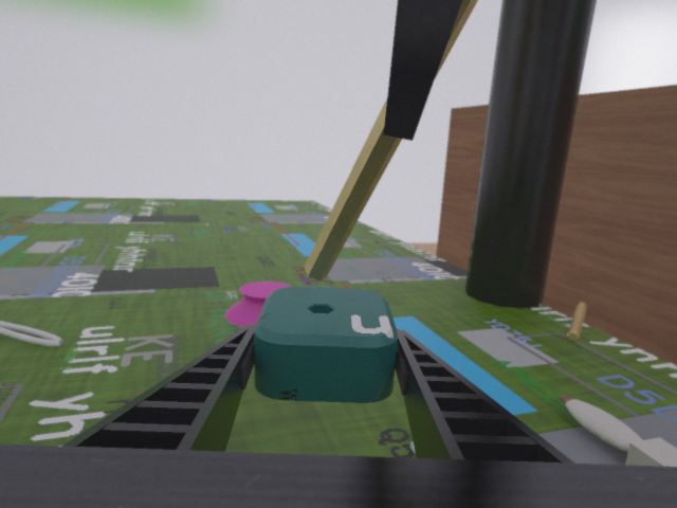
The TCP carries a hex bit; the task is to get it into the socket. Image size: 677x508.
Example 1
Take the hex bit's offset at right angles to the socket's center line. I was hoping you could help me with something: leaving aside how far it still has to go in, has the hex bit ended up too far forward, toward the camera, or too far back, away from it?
back

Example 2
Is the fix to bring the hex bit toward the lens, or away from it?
Toward the lens, 2.0 mm.

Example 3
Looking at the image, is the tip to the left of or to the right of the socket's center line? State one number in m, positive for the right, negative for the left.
-0.0019

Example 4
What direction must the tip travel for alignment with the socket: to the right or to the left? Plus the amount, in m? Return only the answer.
0.0019 m right

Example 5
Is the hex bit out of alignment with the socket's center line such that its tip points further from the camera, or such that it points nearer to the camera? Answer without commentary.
Further

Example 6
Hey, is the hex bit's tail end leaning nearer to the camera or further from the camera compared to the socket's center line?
Nearer

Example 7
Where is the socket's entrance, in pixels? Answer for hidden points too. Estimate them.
(321, 308)

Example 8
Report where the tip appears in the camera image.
(315, 272)

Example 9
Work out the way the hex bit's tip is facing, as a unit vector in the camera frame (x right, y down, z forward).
[-0.38, 0.69, 0.61]

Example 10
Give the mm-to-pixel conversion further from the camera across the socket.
1.5

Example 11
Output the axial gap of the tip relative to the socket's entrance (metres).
0.0091

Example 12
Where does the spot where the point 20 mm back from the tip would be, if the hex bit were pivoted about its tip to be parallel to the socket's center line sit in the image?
(317, 194)

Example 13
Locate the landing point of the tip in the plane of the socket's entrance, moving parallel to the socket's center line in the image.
(314, 305)
